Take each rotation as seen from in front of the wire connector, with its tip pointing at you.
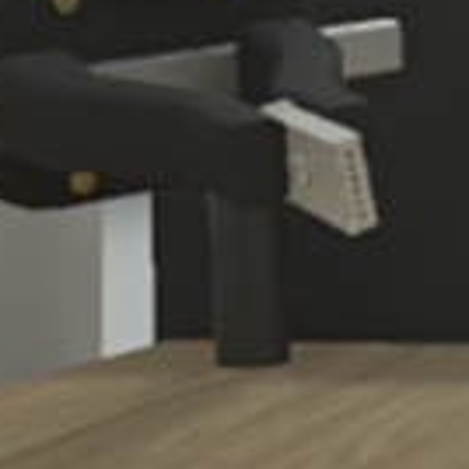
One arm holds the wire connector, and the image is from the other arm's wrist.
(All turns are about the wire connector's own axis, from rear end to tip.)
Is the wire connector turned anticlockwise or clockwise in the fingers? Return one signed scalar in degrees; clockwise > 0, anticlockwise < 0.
-9
